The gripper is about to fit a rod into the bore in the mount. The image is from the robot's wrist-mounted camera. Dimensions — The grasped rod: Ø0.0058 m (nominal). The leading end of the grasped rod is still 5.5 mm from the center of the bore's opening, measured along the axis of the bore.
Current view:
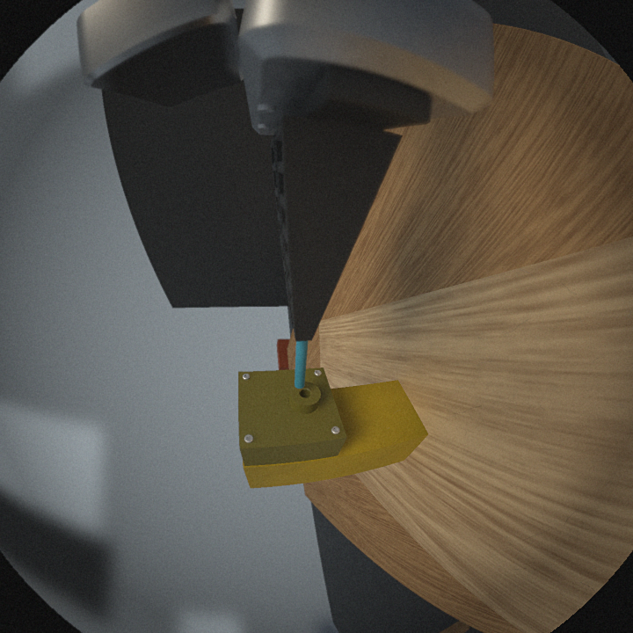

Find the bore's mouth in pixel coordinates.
(305, 392)

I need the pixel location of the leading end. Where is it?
(299, 385)

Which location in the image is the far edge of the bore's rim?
(305, 388)

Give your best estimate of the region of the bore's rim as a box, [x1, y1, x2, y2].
[299, 388, 310, 397]

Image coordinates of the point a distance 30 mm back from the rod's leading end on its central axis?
(301, 347)

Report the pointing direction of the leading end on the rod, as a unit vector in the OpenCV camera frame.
[-0.08, 0.82, 0.57]

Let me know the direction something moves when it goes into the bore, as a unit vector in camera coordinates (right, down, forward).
[-0.13, 0.83, 0.55]

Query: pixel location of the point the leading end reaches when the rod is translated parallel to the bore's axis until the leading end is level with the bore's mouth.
(298, 391)

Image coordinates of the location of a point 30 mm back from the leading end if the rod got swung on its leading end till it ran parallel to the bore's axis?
(304, 347)

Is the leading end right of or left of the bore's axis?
Left

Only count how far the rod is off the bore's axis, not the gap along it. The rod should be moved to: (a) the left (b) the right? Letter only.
b

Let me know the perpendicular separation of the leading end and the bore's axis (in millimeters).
4 mm
